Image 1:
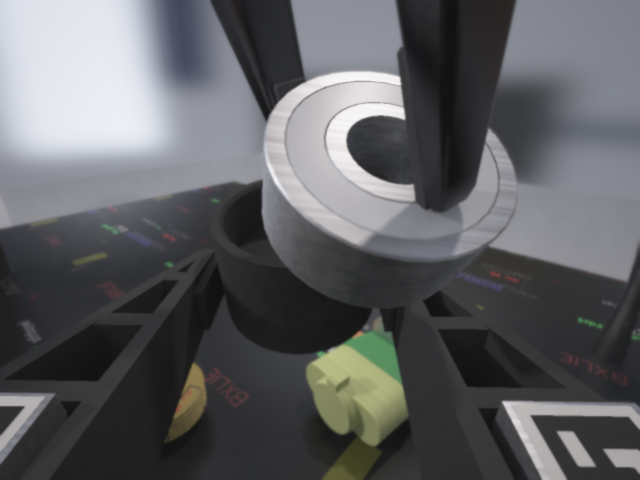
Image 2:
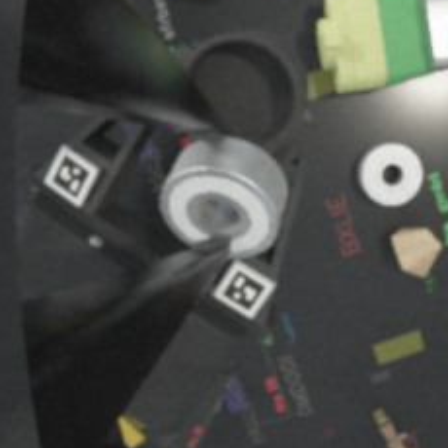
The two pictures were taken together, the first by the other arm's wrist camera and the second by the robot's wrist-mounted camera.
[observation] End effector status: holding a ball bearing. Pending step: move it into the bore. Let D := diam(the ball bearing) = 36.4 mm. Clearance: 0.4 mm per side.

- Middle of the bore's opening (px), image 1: [298, 211]
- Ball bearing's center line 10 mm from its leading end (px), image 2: [222, 205]
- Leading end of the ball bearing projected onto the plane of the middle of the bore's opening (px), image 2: [238, 172]

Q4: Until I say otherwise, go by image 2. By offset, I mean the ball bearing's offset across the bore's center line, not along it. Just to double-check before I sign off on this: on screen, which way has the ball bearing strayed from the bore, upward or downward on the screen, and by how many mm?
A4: Downward, 25.2 mm

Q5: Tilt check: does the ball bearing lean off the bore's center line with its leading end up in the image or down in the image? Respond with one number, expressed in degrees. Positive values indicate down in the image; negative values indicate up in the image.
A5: -23
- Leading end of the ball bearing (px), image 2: [230, 184]
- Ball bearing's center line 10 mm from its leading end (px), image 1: [383, 171]
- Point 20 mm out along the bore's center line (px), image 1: [294, 132]
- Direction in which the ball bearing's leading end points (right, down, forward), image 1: [-0.14, 0.53, 0.84]

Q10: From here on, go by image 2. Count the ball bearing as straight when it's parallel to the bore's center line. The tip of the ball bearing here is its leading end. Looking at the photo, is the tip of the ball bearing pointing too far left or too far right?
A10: It's pointing too far right.

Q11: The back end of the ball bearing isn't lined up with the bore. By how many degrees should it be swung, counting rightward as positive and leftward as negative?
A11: +4°
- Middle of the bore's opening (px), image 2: [236, 98]
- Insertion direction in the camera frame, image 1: [0.01, 0.81, 0.59]
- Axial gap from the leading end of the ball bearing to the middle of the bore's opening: 0.0131 m
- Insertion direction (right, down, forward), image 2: [0.07, -0.28, 0.96]
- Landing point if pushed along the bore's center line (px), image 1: [360, 267]
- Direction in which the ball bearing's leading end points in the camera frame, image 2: [0.14, -0.62, 0.77]
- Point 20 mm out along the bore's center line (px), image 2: [222, 108]
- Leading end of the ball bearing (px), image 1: [365, 211]

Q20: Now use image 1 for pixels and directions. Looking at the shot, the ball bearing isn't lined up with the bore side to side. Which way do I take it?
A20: Left

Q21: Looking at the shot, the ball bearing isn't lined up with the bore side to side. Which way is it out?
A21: Right
